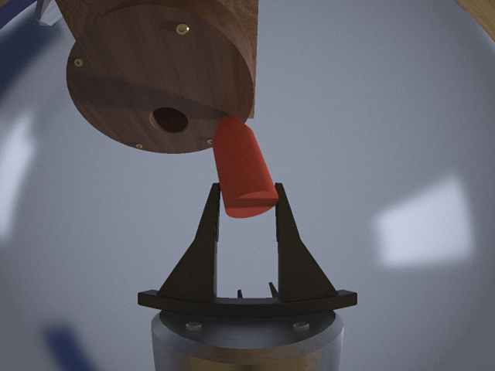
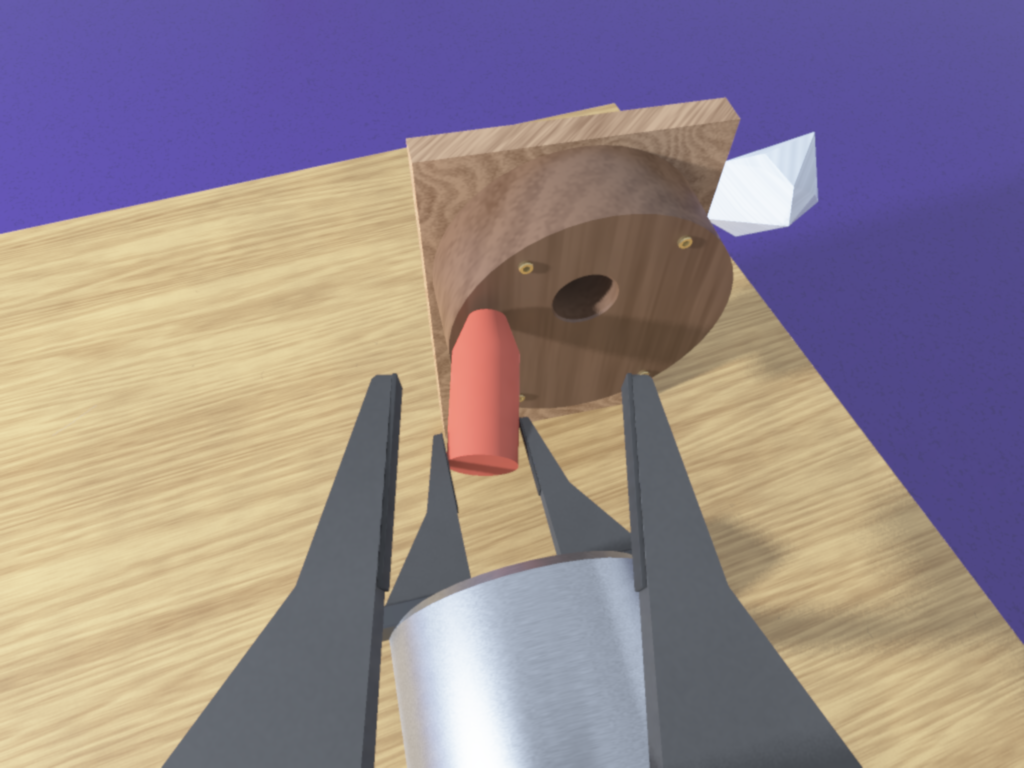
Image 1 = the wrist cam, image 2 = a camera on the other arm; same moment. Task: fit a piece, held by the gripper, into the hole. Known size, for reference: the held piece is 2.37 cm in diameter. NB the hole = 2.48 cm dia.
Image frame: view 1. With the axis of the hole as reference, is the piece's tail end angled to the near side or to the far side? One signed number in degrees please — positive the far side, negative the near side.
-14.3
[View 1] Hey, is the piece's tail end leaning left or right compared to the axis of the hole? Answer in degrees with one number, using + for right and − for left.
9.8
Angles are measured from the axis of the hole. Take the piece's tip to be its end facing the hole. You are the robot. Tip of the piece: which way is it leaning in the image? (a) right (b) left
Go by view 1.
b
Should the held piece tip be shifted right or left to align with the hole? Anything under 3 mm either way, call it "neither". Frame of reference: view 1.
Left
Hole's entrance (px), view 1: [168, 121]
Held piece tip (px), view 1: [228, 124]
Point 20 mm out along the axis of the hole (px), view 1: [162, 148]
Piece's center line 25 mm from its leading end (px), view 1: [237, 154]
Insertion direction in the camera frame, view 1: [-0.01, -0.93, 0.37]
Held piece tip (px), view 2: [487, 318]
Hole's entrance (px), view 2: [585, 299]
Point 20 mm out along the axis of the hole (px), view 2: [601, 340]
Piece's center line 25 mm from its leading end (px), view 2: [485, 382]
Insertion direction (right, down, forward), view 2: [-0.23, -0.81, 0.54]
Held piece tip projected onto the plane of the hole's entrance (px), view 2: [485, 311]
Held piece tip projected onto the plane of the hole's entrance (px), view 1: [228, 120]
